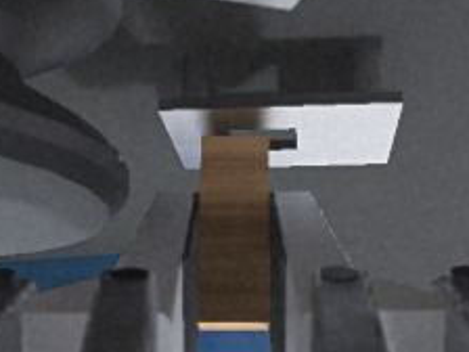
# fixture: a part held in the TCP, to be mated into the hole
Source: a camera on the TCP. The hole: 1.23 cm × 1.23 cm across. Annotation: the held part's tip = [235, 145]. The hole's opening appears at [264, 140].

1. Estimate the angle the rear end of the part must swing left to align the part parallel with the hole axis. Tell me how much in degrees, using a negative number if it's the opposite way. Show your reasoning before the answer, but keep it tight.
Tip at [235, 145]
30 mm back along its center line: [233, 311]
If it were straight, that would be at [235, 311]
The difference has a component of 1.6 px left
At about 5.81 px/mm, that's 1.6 / 5.81 = 0.3 mm
Its rear end leans asin(0.3 / 30) = 1° that way, so its tip points right
Answer: -1

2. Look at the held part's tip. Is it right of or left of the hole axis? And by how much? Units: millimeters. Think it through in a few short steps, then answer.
Tip at [235, 145], hole at [264, 140]
Gap along the axis ≈ 1.9 mm
Pushed straight in, it lands at [234, 136]
Its miss has a component of 29.1 px left
Scale that way ≈ 5.41 px/mm
Offset = 29.1 / 5.41 = 5.4 mm
Answer: 5.4 mm left

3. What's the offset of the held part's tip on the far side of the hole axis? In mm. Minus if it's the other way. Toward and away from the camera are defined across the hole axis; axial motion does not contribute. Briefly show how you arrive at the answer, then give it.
Tip at [235, 145], hole at [264, 140]
Gap along the axis ≈ 1.9 mm
Pushed straight in, it lands at [234, 136]
Its miss has a component of 4.2 px toward the camera
Scale that way ≈ 1.79 px/mm
Offset = 4.2 / 1.79 = 2.3 mm
Answer: -2.3

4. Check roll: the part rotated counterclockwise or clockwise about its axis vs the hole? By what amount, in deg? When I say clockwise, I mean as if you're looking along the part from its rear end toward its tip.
5° clockwise

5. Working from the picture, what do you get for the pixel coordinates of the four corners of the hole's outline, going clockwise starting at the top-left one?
[228, 130], [296, 128], [297, 149], [234, 151]

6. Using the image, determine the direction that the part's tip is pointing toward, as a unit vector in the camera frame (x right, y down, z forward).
[0.00, -0.95, 0.30]

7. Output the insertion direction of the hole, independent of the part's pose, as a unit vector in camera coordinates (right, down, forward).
[-0.01, -0.95, 0.32]
